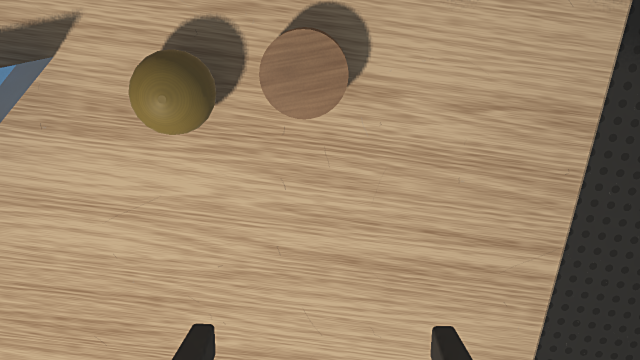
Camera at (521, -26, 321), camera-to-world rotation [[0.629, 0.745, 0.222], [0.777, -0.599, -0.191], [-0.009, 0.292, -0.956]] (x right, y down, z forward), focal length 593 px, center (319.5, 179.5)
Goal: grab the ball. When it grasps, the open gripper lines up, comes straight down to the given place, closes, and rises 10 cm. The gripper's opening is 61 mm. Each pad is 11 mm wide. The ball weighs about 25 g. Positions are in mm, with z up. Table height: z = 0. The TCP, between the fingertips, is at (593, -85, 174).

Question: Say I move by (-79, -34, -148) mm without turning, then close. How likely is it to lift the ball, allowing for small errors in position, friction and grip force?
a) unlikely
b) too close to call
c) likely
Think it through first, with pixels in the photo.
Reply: Open fingertips: (111, 107) and (232, 108)
Their height above the table: 26 mm
Way in: clear.
The fingers overlap it by 17 mm from their tips.
Width at the pads: 40 mm
Once gripped, the pads press on it about 15° from head-on.
Weight: about 25 g
Center of mass: (173, 92), 7 mm horizontally from the middle of where it's gripped
The pads can hold that.
Answer: c

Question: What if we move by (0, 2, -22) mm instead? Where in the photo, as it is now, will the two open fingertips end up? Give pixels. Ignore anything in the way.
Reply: (233, 298) and (426, 300)

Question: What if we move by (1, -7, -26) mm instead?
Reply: (214, 309) and (400, 311)

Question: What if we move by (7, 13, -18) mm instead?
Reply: (273, 300) and (469, 302)

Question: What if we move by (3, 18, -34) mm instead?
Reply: (279, 258) and (462, 260)

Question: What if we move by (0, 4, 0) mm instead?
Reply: (226, 331) and (444, 333)
